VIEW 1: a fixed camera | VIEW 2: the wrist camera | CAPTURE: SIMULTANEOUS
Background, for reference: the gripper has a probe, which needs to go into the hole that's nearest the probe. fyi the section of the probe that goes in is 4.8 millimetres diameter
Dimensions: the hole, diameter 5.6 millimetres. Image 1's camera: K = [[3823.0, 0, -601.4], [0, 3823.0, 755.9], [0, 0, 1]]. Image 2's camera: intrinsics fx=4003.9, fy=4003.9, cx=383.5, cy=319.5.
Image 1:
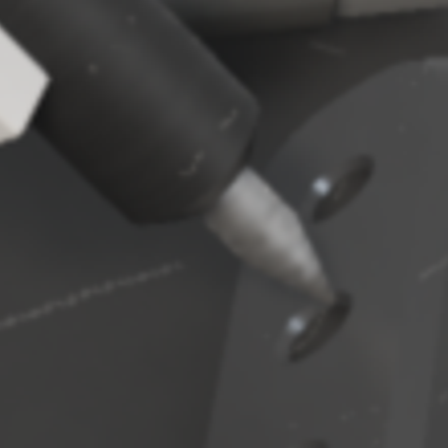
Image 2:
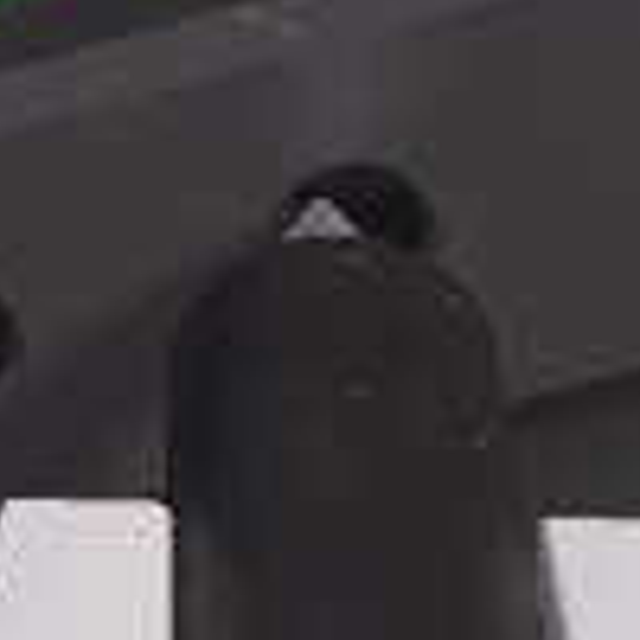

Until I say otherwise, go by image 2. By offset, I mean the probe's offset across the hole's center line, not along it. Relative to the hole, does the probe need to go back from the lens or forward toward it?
Back from the lens, 1.8 mm.
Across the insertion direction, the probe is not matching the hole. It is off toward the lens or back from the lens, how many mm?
Toward the lens, 1.8 mm.
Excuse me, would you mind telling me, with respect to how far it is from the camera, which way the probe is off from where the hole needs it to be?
Too near the camera
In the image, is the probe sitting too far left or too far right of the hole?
Left
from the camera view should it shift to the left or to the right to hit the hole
to the right
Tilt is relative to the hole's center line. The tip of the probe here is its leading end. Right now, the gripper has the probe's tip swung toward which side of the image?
Left
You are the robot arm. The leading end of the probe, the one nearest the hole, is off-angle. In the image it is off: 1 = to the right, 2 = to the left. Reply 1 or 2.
2
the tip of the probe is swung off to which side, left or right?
left
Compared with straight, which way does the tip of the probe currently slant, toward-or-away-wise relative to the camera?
Away from the camera
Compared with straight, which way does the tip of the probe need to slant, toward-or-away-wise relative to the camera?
Toward the camera
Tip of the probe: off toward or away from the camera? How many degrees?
Away, 2°
